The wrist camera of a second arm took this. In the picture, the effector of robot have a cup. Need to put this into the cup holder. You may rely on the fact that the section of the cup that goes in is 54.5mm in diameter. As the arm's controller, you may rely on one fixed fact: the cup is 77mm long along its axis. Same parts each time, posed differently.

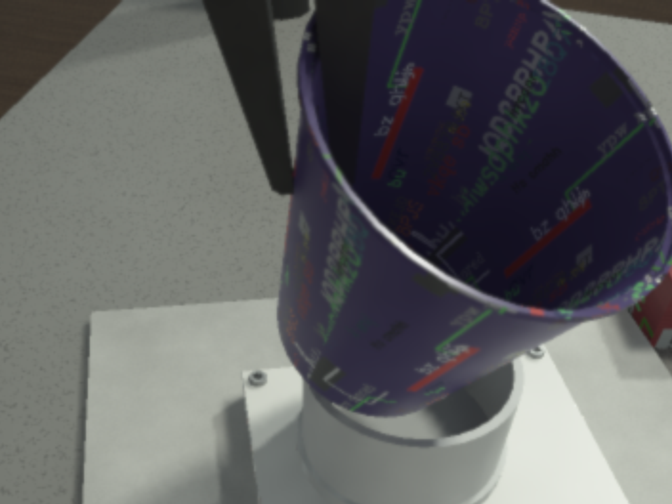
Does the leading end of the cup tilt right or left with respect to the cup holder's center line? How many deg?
Left, 18°
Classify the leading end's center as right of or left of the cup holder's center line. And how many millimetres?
Left, 13.4 mm
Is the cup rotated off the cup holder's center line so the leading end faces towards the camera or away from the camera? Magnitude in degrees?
Away, 16°
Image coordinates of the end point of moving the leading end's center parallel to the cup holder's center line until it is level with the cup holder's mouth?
(368, 358)

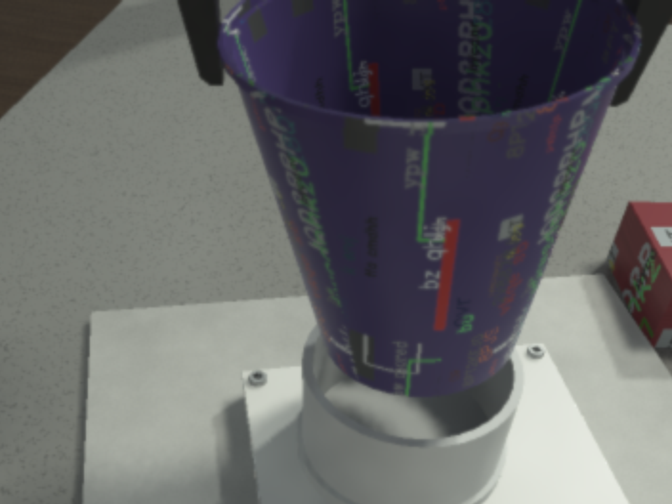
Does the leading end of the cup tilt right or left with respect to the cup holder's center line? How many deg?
Right, 6°
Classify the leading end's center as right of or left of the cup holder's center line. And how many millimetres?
Left, 0.1 mm
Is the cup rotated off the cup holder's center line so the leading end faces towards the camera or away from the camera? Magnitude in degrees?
Away, 1°
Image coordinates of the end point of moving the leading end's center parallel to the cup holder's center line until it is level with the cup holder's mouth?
(413, 364)

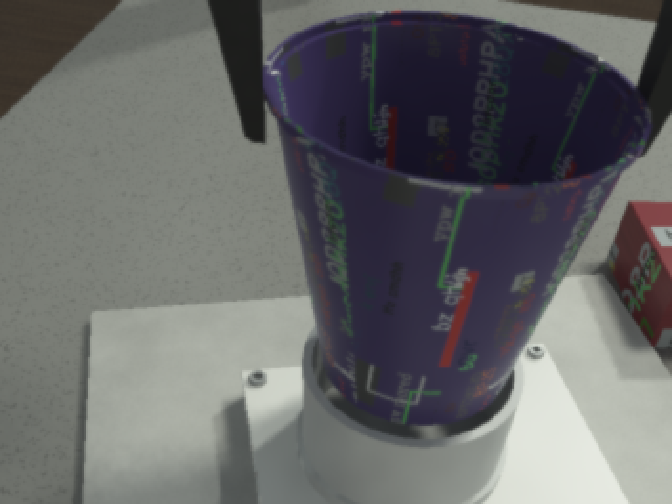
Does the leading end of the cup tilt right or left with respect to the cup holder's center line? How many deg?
0°
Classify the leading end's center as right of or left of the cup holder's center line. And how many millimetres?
0.0 mm
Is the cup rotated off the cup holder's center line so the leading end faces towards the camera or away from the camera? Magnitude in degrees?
0°
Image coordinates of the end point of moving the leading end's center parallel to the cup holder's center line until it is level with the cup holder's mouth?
(413, 362)

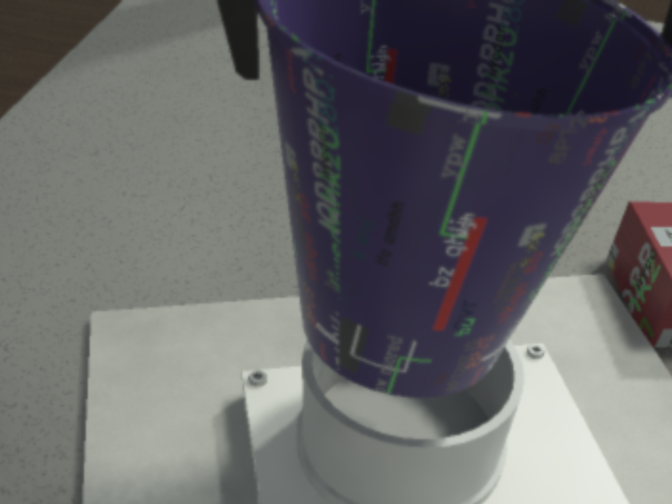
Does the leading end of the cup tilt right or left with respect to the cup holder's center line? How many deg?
Left, 4°
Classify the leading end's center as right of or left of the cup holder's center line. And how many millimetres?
Left, 4.9 mm
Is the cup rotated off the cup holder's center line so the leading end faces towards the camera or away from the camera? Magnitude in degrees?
Towards, 1°
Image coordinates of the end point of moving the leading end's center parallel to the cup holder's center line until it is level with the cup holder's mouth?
(395, 371)

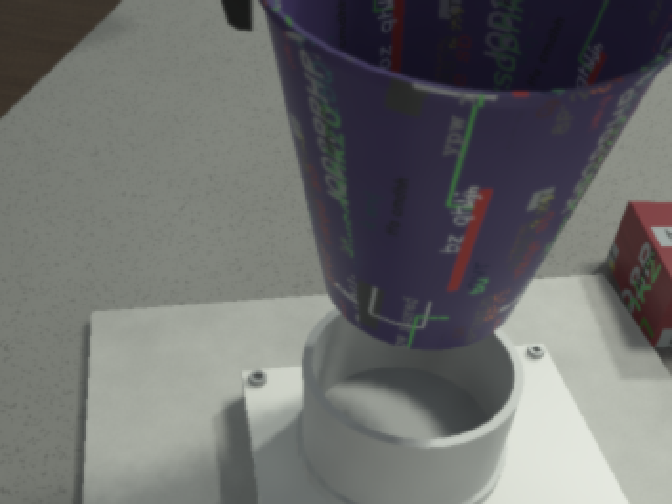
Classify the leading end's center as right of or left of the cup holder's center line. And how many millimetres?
Left, 1.7 mm
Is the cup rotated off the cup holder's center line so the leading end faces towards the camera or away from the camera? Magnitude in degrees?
Away, 9°
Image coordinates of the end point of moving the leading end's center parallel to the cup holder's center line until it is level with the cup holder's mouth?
(411, 344)

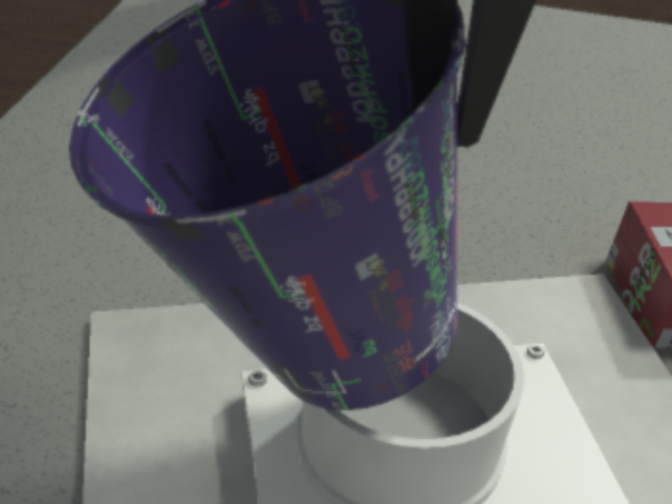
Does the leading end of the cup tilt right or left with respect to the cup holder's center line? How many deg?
Right, 18°
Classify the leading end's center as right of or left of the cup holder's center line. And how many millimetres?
Left, 16.0 mm
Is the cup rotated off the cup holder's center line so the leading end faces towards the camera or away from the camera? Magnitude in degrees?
Away, 9°
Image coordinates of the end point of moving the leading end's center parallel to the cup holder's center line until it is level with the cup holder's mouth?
(360, 356)
